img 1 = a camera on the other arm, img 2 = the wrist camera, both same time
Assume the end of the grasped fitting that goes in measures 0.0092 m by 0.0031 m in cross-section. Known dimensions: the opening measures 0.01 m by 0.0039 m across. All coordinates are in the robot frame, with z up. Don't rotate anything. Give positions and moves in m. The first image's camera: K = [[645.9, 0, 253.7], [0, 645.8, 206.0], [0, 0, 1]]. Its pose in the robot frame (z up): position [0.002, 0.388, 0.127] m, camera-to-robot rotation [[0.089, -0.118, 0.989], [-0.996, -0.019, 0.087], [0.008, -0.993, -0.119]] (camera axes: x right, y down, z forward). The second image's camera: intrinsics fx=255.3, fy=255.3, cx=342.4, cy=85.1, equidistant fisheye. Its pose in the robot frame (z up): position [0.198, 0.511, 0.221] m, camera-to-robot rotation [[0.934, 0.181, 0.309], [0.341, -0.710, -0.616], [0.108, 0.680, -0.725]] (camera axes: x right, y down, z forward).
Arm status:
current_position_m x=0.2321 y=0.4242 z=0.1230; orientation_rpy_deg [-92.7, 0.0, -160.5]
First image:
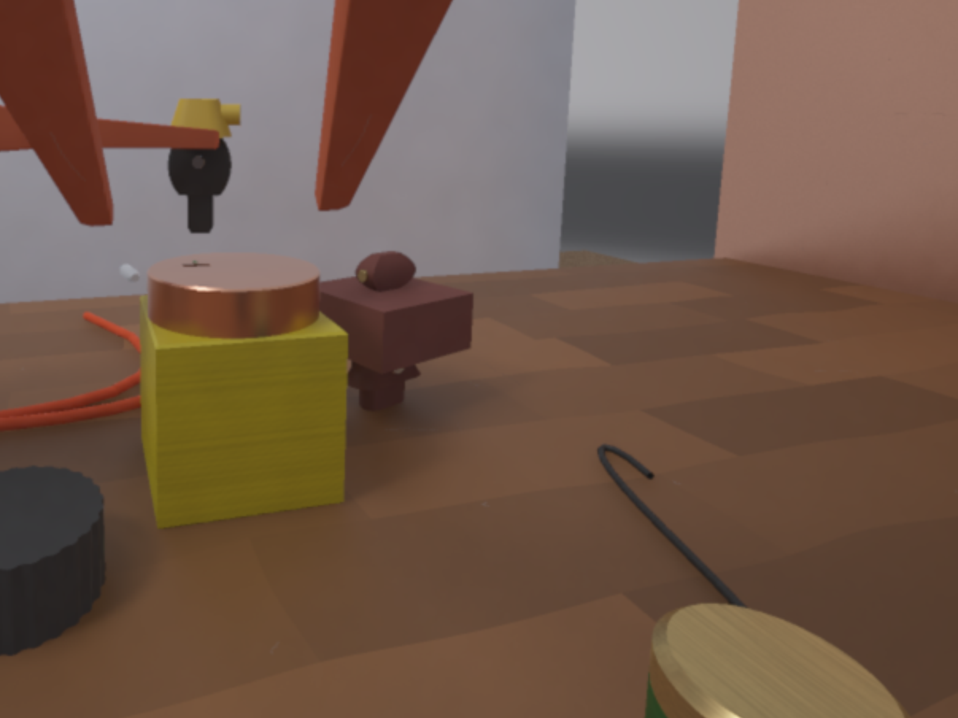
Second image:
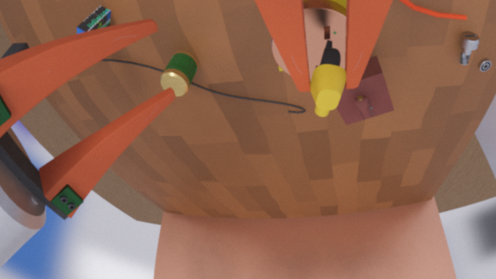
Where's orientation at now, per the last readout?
[-92.7, 0.0, -160.5]
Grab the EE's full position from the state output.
x=0.2321 y=0.4242 z=0.1230
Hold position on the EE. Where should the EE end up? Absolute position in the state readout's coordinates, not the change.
x=0.2321 y=0.4242 z=0.1230
